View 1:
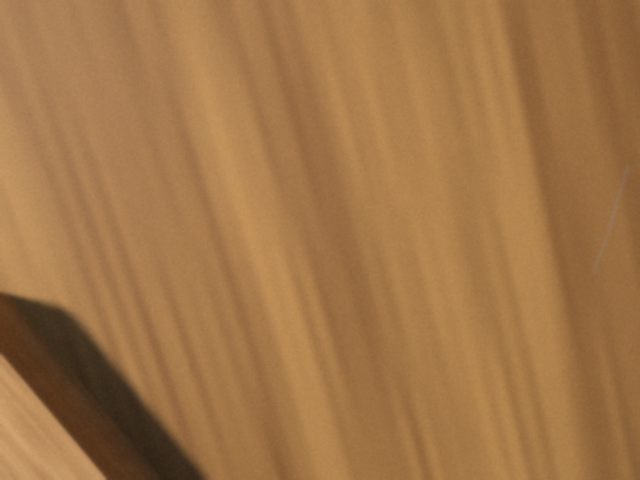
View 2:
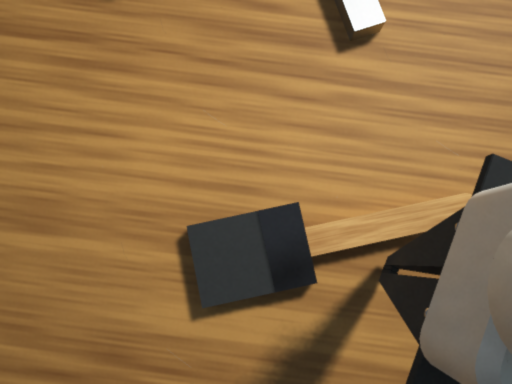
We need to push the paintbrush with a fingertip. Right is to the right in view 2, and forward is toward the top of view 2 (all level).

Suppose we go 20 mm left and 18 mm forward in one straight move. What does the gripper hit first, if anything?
The paintbrush
